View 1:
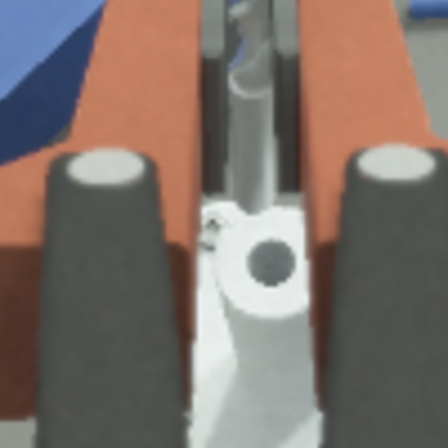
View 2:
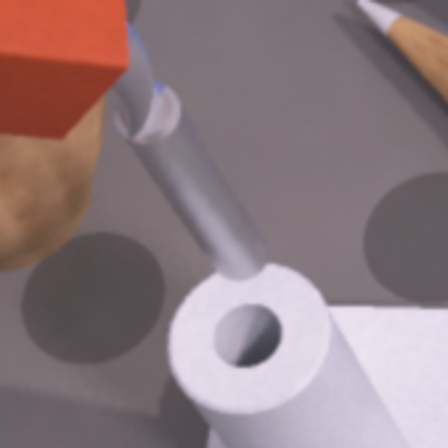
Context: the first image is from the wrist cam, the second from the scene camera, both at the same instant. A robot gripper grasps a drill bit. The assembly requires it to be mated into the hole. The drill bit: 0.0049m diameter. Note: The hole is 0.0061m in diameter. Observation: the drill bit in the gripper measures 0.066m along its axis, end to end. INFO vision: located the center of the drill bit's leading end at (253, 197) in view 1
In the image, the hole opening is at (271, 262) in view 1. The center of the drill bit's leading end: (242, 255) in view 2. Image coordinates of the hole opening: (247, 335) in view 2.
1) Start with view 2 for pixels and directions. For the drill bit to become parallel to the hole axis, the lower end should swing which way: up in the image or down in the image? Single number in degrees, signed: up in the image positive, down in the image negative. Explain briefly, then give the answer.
Lower end at (242, 255)
30 mm back along its center line: (144, 108)
If it were straight, that would be at (132, 81)
The difference has a component of 26.4 px down in the image
At about 12.11 px/mm, that's 26.4 / 12.11 = 2.2 mm
Its tail end leans asin(2.2 / 30) = 4° that way, so its lower end points up in the image
Final answer: -4
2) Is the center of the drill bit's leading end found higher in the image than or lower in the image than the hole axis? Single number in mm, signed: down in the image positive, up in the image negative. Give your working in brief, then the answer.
Lower end at (242, 255), hole at (247, 335)
Gap along the axis ≈ 12.9 mm
Pushed straight in, it lands at (281, 319)
Its miss has a component of 16.1 px up in the image
Scale that way ≈ 10.59 px/mm
Offset = 16.1 / 10.59 = 1.5 mm
Final answer: -1.5
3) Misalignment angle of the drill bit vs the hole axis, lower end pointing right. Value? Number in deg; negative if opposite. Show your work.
Lower end at (242, 255)
30 mm back along its center line: (144, 108)
If it were straight, that would be at (132, 81)
The difference has a component of 14.2 px right
At about 13.35 px/mm, that's 14.2 / 13.35 = 1.1 mm
Its tail end leans asin(1.1 / 30) = 2° that way, so its lower end points left
Final answer: -2
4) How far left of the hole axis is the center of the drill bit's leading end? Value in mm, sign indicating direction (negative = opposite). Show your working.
Lower end at (242, 255), hole at (247, 335)
Gap along the axis ≈ 12.9 mm
Pushed straight in, it lands at (281, 319)
Its miss has a component of 32.7 px right
Scale that way ≈ 11.34 px/mm
Offset = 32.7 / 11.34 = 2.9 mm
Final answer: -2.9
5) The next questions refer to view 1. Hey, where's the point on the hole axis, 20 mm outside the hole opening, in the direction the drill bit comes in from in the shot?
(258, 196)
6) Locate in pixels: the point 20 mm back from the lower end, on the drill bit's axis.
(252, 118)
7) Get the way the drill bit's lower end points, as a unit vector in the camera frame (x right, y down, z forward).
[0.00, 0.57, 0.82]
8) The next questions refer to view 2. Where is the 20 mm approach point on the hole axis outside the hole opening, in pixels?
(181, 235)
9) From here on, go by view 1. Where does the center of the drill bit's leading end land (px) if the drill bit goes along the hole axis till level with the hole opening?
(262, 238)
